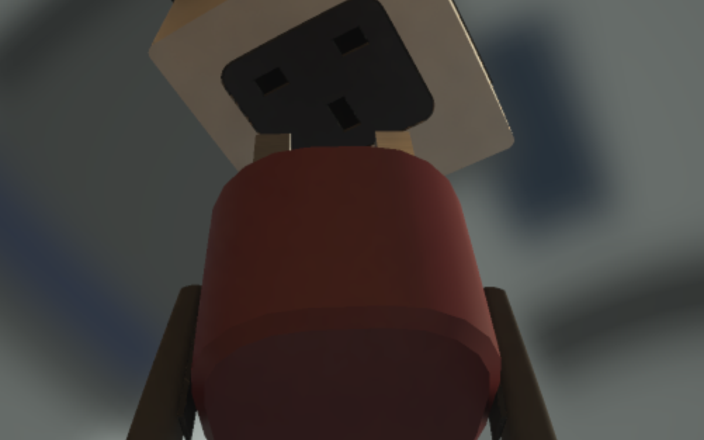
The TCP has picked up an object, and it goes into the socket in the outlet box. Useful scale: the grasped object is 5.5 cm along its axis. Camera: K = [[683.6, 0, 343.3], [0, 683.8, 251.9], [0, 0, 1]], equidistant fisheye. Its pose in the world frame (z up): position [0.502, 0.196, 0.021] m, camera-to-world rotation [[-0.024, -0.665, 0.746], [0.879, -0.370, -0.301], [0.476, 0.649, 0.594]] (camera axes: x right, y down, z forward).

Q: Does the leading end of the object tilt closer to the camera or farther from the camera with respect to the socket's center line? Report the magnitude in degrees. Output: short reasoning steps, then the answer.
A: Leading end at (332, 180)
50 mm back along its center line: (345, 395)
If it were straight, that would be at (337, 389)
The difference has a component of 6.5 px farther from the camera
At about 4.17 px/mm, that's 6.5 / 4.17 = 1.6 mm
Its tail end leans asin(1.6 / 50) = 2° that way, so its leading end points closer to the camera
Answer: closer, 2 deg
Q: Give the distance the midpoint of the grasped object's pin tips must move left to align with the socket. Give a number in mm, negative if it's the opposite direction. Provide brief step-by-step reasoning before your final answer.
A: Leading end at (332, 180), socket at (329, 91)
Gap along the axis ≈ 41.5 mm
Pushed straight in, it lands at (330, 81)
Its miss has a component of 1.8 px right
Scale that way ≈ 4.08 px/mm
Offset = 1.8 / 4.08 = 0.4 mm
Answer: 0.4
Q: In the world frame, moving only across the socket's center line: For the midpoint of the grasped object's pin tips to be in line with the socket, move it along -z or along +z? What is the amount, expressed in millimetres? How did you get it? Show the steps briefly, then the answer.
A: Move right ≈ -0.4 mm, along [0.00, 0.88, 0.47]
Move farther from the camera ≈ 2.8 mm, along [0.00, -0.47, 0.88]
z: -0.4 × 0.47 + 2.8 × 0.88 = 2.3 mm
Answer: +z, 2.3 mm
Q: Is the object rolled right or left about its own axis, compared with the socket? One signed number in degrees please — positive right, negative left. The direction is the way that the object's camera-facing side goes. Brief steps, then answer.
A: Across its leading end, its midline runs from (260, 182) to (405, 178)
Matched to the socket, that would run from (271, 209) to (398, 150)
So it's rolled about 29° right
Answer: 29
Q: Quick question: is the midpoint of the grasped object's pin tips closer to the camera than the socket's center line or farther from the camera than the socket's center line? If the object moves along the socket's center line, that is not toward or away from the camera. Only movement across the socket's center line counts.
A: closer
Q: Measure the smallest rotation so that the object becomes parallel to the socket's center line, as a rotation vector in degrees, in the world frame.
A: [0, -2, 0]
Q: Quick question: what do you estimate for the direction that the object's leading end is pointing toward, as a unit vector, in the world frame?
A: [1.00, -0.01, -0.04]
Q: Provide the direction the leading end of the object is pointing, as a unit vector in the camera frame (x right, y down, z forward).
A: [-0.05, -0.69, 0.72]
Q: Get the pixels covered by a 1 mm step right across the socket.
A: 4.1
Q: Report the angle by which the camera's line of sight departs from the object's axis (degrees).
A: 37 deg
